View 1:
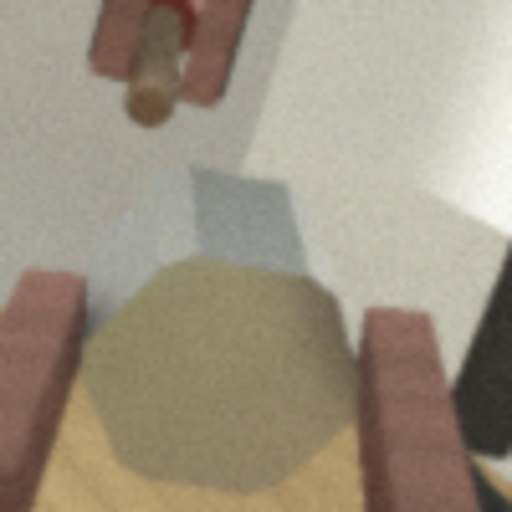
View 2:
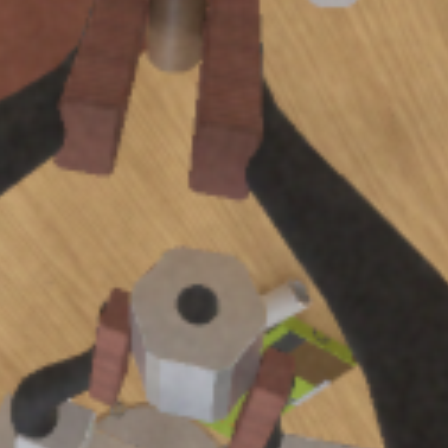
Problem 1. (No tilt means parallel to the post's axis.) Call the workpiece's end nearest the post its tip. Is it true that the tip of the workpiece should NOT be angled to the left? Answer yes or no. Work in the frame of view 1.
yes
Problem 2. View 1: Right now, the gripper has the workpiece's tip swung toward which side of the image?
Left
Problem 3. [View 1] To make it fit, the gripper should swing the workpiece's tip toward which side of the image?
Right
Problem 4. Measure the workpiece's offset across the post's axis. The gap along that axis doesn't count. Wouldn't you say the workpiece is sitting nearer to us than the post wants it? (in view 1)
Yes
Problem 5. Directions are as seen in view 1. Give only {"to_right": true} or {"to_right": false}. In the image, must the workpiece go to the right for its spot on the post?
{"to_right": false}
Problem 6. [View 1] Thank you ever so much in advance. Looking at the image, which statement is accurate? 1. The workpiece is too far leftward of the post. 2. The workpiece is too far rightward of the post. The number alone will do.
2
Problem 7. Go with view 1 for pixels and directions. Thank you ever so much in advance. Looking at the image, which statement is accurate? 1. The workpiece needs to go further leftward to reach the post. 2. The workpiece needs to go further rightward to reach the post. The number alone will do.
1
